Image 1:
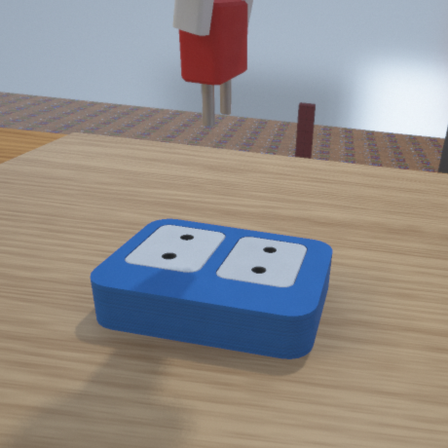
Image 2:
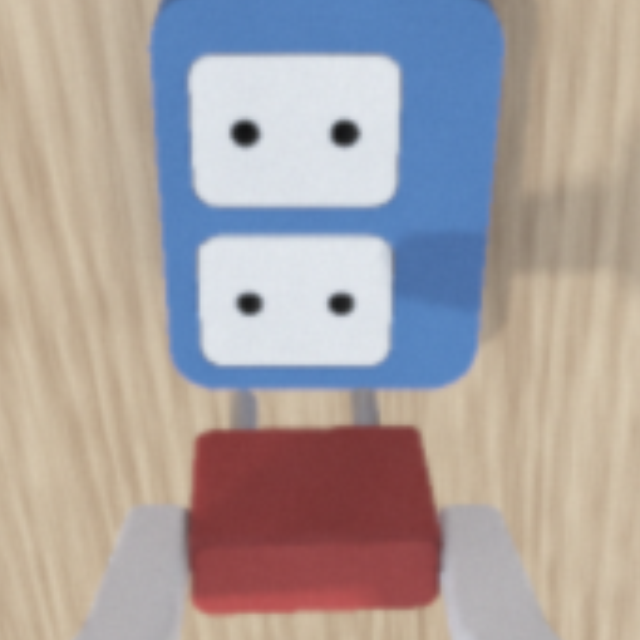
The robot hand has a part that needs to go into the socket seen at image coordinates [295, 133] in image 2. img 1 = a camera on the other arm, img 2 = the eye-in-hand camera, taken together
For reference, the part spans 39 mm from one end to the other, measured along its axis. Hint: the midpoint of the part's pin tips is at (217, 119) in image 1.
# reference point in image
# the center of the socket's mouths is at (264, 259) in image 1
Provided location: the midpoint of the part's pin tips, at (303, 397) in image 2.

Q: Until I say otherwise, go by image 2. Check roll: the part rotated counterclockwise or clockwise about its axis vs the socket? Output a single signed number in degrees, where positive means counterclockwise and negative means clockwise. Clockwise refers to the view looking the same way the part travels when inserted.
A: 0
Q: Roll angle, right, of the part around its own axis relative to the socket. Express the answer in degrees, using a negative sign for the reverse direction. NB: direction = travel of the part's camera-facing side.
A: 0
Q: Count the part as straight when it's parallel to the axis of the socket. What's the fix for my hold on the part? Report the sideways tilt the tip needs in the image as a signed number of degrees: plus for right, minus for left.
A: 2°
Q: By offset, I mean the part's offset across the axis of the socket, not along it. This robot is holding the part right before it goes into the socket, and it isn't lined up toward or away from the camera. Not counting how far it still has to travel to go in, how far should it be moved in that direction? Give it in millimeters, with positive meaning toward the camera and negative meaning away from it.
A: +19.8 mm
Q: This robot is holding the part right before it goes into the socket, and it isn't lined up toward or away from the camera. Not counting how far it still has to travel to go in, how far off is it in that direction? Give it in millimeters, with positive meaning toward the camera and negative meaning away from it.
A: -19.8 mm
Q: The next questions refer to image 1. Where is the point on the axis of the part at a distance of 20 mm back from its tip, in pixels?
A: (216, 62)
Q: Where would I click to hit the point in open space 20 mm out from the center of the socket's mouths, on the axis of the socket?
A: (266, 216)
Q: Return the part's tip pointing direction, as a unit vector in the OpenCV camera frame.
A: [-0.09, 0.86, 0.51]
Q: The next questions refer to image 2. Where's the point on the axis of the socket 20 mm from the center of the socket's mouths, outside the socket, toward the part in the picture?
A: (294, 181)
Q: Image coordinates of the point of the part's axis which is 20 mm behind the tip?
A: (309, 480)
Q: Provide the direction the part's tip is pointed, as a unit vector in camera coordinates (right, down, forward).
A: [-0.04, -0.51, 0.86]
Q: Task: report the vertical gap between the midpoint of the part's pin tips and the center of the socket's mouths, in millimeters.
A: 57.0
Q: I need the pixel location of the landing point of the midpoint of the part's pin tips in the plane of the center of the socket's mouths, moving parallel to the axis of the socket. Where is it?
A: (303, 224)
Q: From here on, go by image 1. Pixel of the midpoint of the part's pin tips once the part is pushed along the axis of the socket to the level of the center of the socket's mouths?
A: (218, 254)
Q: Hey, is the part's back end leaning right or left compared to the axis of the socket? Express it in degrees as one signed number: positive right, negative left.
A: -1
